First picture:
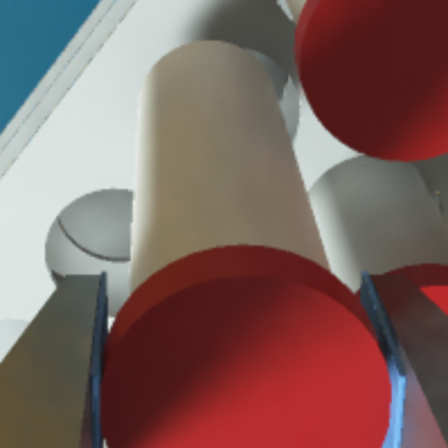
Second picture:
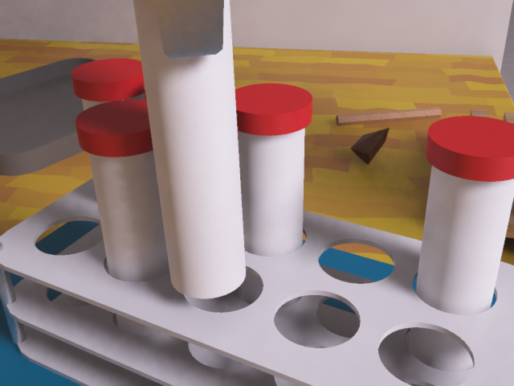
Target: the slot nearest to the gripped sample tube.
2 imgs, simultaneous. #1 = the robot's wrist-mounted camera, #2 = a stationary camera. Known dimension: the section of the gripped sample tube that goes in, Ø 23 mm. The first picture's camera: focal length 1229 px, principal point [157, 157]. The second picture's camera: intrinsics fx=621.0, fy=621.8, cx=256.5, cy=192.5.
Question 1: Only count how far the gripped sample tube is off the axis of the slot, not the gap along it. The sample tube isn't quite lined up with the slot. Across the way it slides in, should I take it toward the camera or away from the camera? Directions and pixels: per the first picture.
away
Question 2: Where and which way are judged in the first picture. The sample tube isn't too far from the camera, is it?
No, it isn't.
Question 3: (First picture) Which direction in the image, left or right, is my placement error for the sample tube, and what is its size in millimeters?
Left, 3.0 mm
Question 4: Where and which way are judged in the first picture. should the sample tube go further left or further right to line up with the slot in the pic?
further right
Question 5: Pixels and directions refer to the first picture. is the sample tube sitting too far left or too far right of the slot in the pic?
too far left
